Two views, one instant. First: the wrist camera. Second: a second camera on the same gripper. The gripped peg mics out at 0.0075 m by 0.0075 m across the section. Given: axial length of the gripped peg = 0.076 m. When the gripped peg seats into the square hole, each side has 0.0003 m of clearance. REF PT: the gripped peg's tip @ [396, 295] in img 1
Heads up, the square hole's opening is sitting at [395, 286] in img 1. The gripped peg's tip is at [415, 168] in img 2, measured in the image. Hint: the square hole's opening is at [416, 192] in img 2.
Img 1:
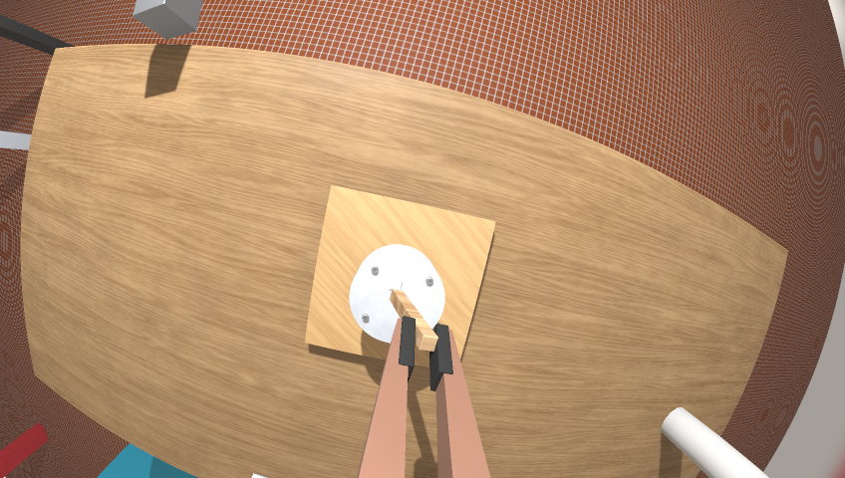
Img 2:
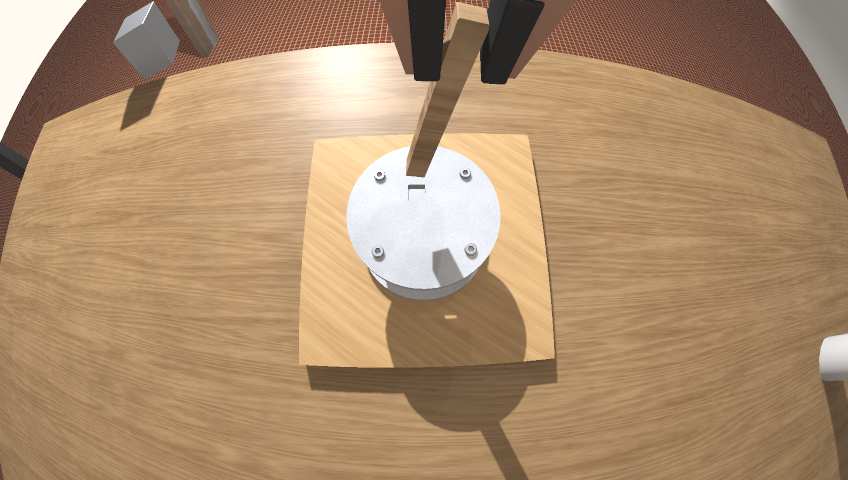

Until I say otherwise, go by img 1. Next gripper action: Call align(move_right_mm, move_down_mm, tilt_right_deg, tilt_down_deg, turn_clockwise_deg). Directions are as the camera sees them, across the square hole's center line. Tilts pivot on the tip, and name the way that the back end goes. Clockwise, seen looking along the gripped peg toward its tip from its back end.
align(0.0, 0.0, -11, -2, -2)
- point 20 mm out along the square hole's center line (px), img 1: [396, 294]
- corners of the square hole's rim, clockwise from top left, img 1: [391, 280], [402, 282], [400, 292], [389, 290]
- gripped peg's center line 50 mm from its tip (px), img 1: [415, 323]
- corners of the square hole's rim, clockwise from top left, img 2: [407, 184], [425, 184], [425, 200], [408, 200]
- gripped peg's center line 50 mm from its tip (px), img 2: [446, 84]
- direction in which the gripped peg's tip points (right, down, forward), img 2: [-0.19, 0.30, 0.94]
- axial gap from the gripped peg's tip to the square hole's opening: 22 mm
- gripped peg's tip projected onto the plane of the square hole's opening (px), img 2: [416, 192]
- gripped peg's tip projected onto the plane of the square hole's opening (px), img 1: [395, 286]
